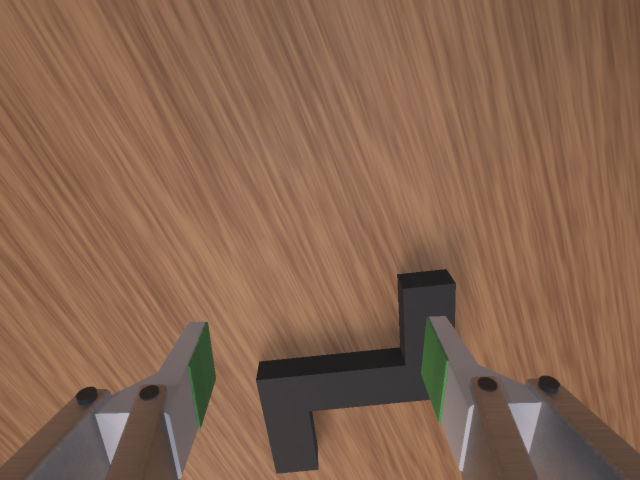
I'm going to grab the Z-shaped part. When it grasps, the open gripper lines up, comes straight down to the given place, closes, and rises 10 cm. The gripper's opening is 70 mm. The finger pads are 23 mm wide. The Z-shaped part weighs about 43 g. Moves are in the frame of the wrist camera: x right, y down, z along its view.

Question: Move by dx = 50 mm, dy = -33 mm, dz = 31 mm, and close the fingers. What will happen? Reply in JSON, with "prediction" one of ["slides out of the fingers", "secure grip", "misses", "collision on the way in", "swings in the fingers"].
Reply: {"prediction": "misses"}

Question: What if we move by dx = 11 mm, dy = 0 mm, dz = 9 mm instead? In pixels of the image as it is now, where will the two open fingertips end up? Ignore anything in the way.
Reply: [249, 343] and [446, 339]

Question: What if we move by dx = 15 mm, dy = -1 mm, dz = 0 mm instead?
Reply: [258, 348] and [469, 343]

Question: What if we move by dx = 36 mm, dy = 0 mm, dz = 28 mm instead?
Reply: [321, 332] and [496, 327]

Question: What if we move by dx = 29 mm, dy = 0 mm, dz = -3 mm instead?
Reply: [299, 353] and [514, 348]
